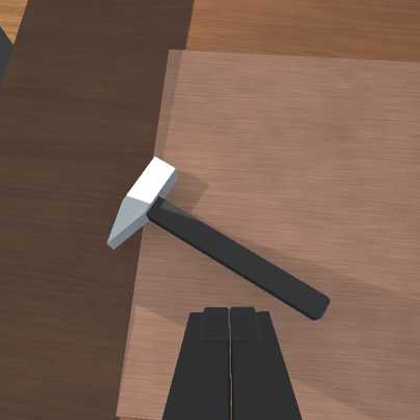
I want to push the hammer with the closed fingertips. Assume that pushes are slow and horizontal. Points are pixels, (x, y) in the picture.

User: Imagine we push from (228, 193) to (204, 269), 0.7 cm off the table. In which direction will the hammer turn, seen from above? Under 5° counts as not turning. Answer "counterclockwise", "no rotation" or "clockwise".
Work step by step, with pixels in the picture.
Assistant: In the picture, it goes mostly down.
The center of mass is at (154, 204).
The push's line passes right of the center of mass.
Pushing down, right of the center of mass, turns it clockwise.
Answer: clockwise
